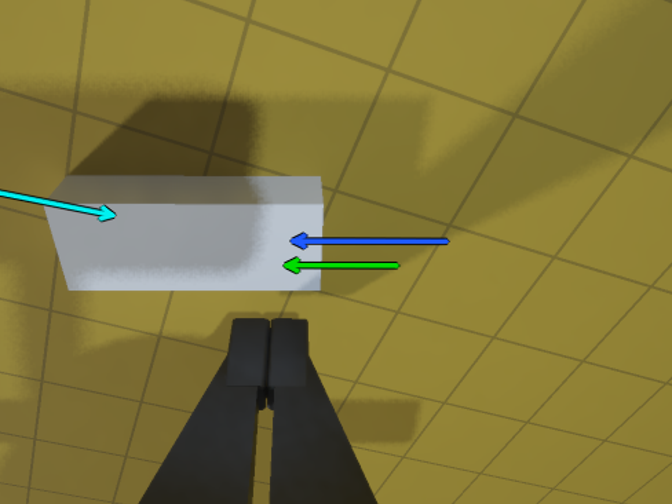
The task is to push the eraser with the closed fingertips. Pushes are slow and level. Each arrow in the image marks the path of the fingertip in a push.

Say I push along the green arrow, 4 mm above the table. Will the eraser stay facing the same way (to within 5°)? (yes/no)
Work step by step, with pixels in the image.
The push goes from [396, 265] to [286, 265].
In the image, it goes mostly left.
The center of mass is at [194, 233]. Projected to the push's height, it's at [196, 227].
The push's line passes below the center of mass.
Pushing left, below the center of mass, turns it clockwise.
Answer: no
